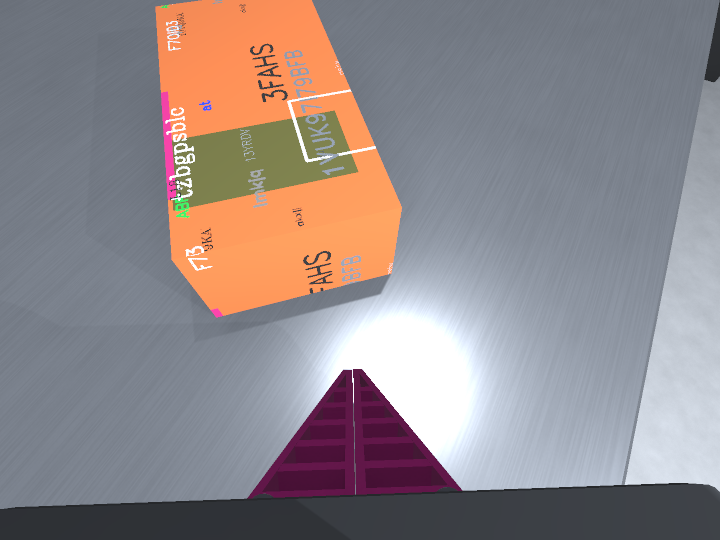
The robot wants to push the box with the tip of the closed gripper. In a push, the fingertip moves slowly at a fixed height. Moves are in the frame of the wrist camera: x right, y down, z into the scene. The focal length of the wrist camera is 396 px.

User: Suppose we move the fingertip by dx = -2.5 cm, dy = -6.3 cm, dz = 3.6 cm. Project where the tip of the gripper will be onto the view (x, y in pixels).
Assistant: (295, 218)

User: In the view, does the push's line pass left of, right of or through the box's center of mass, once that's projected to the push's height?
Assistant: Through it

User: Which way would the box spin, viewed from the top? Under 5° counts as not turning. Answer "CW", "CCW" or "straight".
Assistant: straight
